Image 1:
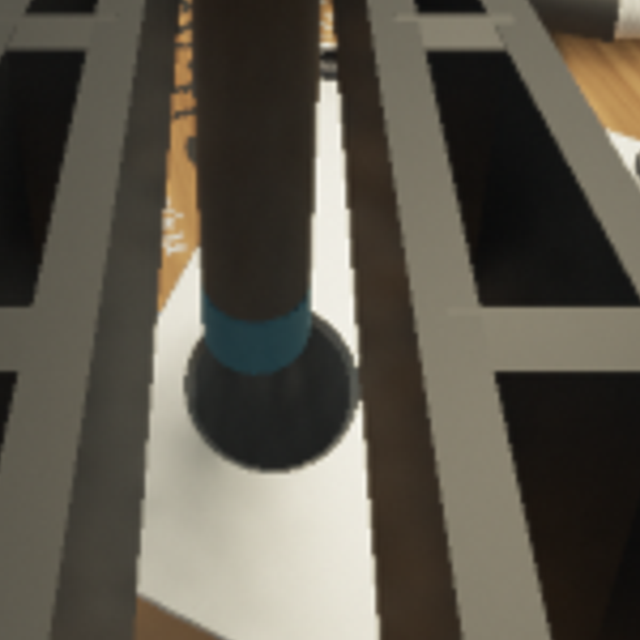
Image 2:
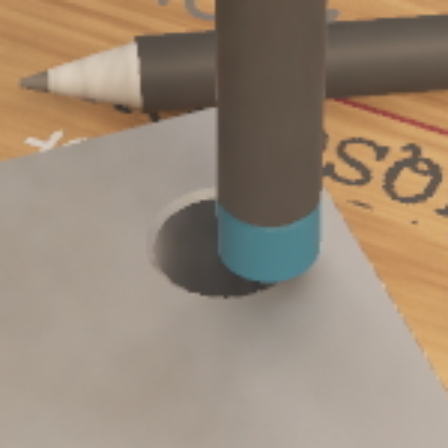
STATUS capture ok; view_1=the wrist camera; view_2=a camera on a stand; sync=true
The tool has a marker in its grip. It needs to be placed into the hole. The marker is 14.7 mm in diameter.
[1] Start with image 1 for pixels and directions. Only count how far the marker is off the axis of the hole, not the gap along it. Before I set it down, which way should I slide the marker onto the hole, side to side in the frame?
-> Right
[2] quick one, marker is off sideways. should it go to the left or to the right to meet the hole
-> to the right
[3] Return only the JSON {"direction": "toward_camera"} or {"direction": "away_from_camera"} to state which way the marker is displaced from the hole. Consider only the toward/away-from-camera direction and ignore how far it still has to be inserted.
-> {"direction": "away_from_camera"}
